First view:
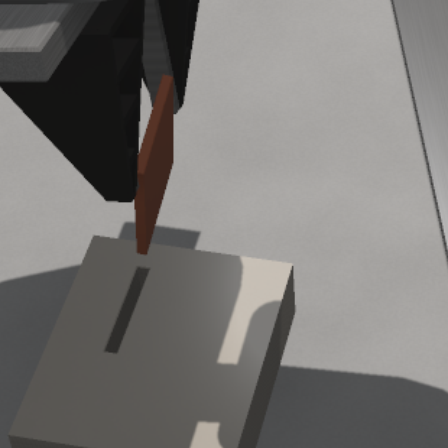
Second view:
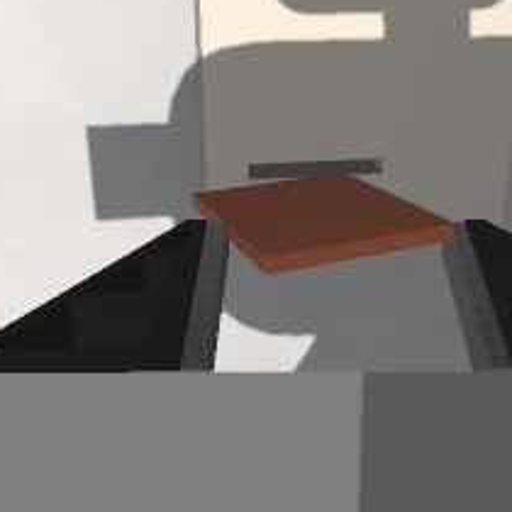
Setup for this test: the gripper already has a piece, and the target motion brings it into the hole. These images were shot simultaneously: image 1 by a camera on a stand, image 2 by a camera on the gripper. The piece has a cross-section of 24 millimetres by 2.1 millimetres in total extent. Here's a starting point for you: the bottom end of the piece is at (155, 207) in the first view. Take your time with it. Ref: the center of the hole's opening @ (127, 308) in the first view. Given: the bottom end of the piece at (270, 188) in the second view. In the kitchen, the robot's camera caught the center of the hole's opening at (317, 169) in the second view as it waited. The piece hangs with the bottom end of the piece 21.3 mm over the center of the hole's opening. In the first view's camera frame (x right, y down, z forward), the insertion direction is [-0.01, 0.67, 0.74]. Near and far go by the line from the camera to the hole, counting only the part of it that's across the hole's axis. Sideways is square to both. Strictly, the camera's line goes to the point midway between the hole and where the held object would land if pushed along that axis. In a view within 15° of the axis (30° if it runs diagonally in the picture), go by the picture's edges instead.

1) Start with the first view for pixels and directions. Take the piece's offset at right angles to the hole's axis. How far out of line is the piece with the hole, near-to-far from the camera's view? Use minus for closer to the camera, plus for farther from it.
+8.6 mm
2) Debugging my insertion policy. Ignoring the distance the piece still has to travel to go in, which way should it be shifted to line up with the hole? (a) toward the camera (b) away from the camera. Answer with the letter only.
a
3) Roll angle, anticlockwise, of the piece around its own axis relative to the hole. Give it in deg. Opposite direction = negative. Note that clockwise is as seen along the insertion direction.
2
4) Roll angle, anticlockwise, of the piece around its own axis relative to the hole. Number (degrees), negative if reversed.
2
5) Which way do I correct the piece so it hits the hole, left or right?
left
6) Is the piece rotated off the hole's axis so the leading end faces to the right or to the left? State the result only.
Left
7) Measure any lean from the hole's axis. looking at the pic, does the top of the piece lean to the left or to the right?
right
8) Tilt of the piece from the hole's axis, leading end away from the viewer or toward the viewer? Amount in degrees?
14 deg away
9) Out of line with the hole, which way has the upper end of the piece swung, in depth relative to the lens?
Toward the lens
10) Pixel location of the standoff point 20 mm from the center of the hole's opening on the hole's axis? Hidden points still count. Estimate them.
(116, 247)
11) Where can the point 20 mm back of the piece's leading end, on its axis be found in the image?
(154, 156)
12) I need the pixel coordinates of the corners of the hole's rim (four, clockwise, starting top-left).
(137, 266), (149, 268), (116, 352), (104, 350)
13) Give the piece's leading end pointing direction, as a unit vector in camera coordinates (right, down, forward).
[-0.12, 0.49, 0.87]
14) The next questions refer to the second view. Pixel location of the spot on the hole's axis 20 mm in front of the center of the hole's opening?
(343, 213)
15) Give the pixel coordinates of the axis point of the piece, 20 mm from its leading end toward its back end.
(324, 222)
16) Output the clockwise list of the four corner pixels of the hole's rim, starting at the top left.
(248, 165), (384, 158), (383, 173), (248, 180)
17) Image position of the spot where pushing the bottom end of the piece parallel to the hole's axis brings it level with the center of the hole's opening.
(252, 143)
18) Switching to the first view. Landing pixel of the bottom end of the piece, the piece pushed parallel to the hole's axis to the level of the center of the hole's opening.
(165, 273)
